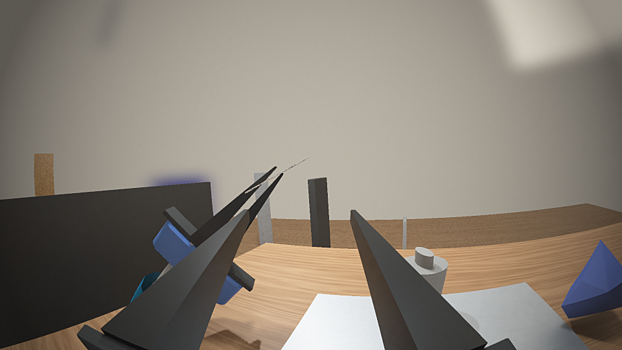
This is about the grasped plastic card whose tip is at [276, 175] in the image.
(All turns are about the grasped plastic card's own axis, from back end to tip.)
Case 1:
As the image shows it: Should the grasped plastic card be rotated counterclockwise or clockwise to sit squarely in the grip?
counterclockwise
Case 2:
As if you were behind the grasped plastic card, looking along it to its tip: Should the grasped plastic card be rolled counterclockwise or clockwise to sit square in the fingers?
clockwise
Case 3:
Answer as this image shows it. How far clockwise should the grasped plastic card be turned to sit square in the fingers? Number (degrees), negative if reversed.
-18
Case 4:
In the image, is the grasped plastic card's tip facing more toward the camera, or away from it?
toward
